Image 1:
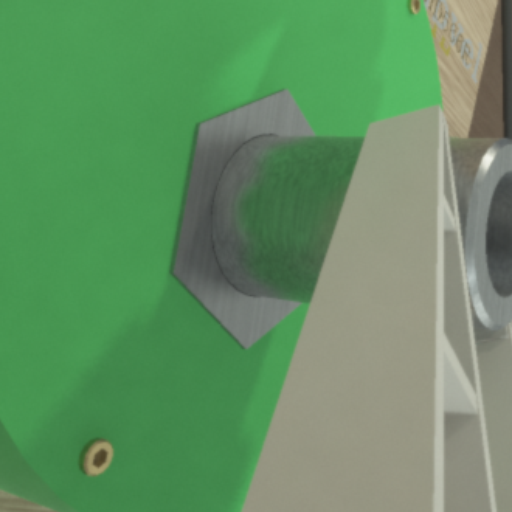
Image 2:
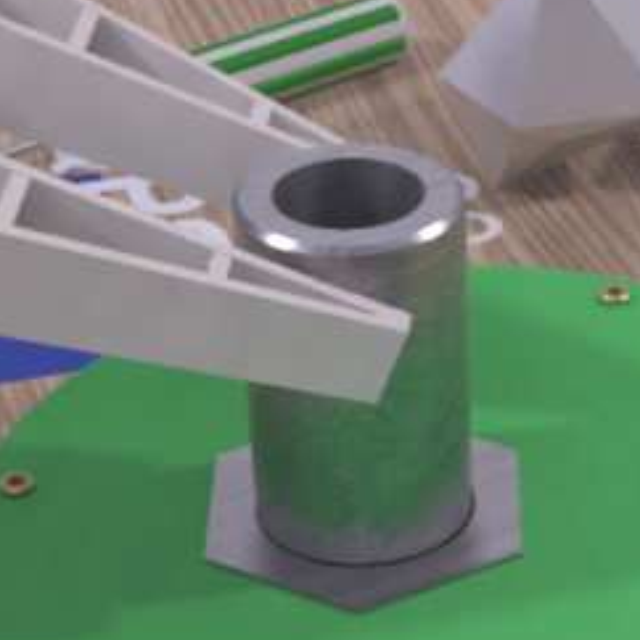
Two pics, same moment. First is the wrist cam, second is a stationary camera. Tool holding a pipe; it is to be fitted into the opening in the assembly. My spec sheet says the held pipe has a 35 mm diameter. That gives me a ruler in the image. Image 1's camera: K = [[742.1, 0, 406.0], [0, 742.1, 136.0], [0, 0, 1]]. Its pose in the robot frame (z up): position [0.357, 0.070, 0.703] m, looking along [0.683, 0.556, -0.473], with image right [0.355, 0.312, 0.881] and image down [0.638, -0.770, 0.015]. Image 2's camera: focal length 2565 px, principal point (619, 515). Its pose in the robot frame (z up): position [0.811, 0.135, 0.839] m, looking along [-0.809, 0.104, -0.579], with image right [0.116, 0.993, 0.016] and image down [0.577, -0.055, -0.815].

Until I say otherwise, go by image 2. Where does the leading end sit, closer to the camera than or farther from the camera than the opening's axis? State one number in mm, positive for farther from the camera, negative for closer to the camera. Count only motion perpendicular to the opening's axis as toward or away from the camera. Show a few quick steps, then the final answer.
Image 2: leading end at (364, 500), opening at (365, 502)
Image 1: leading end at (268, 214), opening at (267, 214)
Let g be the gap along the axis, d the offset away from image 2's camera, and s the offset to the right in image 2
s ≈ -0.1 mm
In image 2 it looks 0.3 mm out along the axis: 0.82 g + 0.57 d = 0.3
In image 1 it looks 0.1 mm out along the axis: 0.78 g - 0.53 d + 0.33 s = 0.1
Solving: g = 0.3 mm, d = 0.1 mm
Answer: +0.1
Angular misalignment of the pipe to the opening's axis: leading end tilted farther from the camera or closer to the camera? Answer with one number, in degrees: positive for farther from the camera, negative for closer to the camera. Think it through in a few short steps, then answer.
If it were straight, the pipe would be seen about 55° from end-on
It's seen about 55° from end-on
Its back end leans 55 - 55 = 0°
Answer: 0
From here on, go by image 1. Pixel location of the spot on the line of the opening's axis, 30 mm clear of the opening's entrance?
(386, 224)
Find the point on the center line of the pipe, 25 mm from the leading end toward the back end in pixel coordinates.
(365, 222)
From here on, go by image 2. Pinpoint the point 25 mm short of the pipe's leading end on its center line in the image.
(357, 369)
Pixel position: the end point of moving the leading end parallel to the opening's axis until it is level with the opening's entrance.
(364, 501)
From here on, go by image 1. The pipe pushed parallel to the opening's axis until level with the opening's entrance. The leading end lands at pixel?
(267, 214)
